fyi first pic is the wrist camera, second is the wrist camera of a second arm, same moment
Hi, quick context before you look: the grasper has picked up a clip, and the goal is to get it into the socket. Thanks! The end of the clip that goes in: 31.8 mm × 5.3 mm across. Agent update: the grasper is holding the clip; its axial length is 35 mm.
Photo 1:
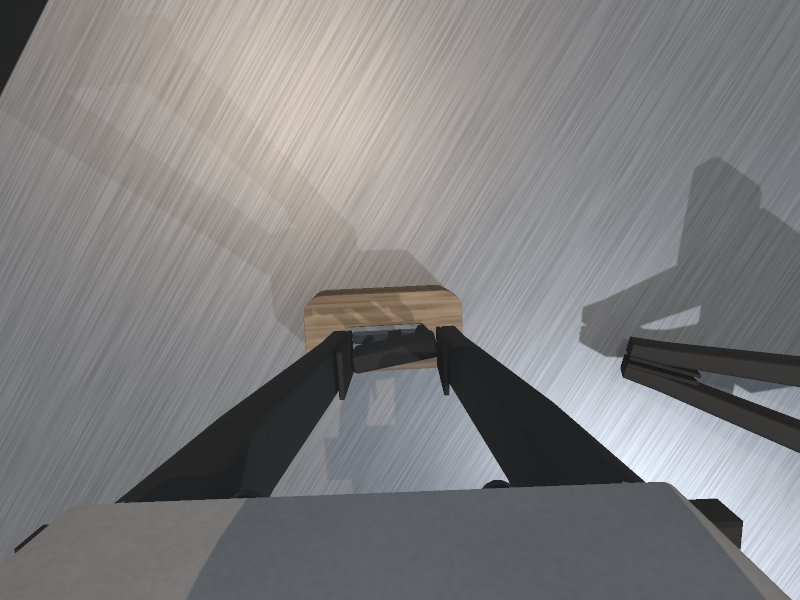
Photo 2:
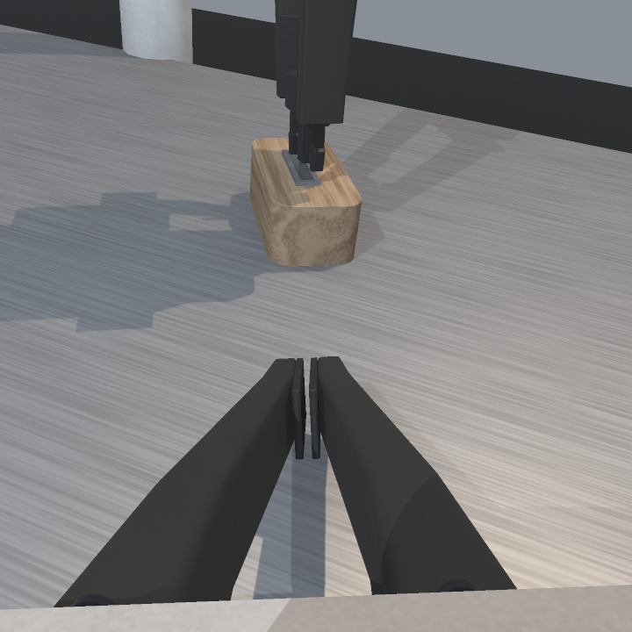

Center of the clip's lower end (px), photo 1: (395, 335)
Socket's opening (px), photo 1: (386, 336)
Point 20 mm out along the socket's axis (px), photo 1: (388, 345)
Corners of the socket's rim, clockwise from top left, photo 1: (352, 331), (418, 328), (419, 340), (353, 344)
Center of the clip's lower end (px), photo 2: (305, 161)
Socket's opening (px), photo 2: (300, 165)
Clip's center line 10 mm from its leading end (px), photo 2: (306, 139)
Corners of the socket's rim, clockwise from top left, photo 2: (287, 151), (300, 151), (314, 179), (300, 179)
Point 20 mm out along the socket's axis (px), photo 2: (303, 121)
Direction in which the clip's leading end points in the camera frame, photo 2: [-0.04, 0.86, 0.51]
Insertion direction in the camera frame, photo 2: [-0.09, 0.82, 0.57]
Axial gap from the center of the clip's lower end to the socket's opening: 3.6 mm
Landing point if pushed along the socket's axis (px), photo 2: (304, 169)
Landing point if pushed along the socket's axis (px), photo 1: (395, 333)
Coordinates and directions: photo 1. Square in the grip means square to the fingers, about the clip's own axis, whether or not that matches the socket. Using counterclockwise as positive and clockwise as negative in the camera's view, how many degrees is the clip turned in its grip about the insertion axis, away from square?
+10°
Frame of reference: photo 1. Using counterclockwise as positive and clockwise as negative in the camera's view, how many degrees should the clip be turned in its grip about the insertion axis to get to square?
-10°
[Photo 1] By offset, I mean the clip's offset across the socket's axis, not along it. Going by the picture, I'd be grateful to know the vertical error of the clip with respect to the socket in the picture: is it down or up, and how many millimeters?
Up, 1.3 mm
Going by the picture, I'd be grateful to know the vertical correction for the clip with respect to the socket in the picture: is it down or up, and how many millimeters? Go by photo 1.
Down, 1.3 mm
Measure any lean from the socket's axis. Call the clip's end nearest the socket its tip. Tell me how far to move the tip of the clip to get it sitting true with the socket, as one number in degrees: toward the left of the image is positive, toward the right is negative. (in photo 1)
5°
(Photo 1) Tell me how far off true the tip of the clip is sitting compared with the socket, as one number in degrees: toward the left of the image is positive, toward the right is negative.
-5°
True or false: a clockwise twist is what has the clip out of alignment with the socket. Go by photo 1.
False
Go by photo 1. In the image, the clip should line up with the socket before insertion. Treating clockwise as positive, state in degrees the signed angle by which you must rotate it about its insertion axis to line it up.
+10°
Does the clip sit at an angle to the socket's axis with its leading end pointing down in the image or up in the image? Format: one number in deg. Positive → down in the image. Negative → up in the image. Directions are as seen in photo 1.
-2
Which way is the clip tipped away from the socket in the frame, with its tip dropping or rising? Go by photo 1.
rising
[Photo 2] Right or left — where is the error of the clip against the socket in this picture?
Right
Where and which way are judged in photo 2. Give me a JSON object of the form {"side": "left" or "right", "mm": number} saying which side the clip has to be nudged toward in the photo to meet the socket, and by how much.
{"side": "left", "mm": 2.1}
